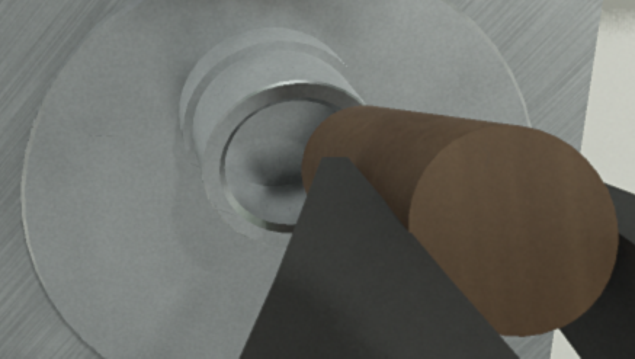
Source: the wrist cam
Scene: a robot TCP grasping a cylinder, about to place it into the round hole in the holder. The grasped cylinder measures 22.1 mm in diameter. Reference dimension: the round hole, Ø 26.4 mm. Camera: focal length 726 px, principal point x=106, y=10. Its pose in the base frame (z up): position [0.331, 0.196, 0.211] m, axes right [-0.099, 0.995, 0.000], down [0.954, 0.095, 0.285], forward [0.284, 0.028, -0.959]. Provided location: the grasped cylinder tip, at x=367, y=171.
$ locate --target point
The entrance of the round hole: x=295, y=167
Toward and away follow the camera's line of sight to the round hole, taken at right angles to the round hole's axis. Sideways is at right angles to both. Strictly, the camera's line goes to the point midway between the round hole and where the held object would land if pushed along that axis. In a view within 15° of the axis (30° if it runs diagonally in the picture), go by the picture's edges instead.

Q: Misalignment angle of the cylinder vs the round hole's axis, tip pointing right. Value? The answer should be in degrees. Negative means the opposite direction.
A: -10

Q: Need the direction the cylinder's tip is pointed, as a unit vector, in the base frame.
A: [0.36, 0.05, -0.93]

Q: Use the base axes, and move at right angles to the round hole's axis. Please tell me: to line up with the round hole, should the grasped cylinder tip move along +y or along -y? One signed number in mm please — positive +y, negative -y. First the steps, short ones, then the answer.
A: Move right ≈ -10.6 mm, along [-0.61, 0.79, 0.00]
Move farther from the camera ≈ 1.5 mm, along [0.79, 0.61, 0.00]
y: -10.6 × 0.79 + 1.5 × 0.61 = -7.5 mm
Answer: -7.5

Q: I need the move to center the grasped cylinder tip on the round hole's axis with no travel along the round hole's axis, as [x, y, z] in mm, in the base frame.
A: [7.6, -7.5, 0.0]

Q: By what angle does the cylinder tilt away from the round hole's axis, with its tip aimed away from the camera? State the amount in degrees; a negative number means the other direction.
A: +19

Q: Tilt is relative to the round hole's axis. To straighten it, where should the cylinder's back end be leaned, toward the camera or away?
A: It should be leaned away from the camera.

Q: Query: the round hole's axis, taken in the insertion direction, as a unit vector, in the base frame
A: [0.00, 0.00, -1.00]

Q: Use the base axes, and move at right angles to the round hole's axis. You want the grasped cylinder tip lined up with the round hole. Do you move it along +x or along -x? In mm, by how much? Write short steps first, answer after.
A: Move right ≈ -10.6 mm, along [-0.61, 0.79, 0.00]
Move farther from the camera ≈ 1.5 mm, along [0.79, 0.61, 0.00]
x: -10.6 × -0.61 + 1.5 × 0.79 = 7.7 mm
Answer: 7.7 mm +x

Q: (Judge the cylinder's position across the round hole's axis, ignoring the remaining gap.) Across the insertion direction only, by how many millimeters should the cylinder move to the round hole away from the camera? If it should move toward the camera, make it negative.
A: +1.5 mm

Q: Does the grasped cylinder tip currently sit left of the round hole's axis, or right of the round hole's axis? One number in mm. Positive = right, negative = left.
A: +10.6

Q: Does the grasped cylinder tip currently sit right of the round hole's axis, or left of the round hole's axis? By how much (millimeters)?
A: 10.6 mm right

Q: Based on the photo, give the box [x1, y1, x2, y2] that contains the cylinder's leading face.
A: [301, 105, 432, 237]

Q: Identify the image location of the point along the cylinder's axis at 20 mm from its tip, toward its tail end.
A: x=415, y=190

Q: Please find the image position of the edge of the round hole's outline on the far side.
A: x=326, y=218

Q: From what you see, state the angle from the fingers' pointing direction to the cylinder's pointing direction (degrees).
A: 21

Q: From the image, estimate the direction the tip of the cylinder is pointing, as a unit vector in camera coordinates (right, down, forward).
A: [0.02, 0.08, 1.00]

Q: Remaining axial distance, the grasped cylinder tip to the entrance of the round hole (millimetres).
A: 13.8 mm

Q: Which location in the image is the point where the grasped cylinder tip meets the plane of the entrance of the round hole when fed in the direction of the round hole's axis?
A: x=341, y=134

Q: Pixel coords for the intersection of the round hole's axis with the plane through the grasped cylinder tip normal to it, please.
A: x=315, y=206
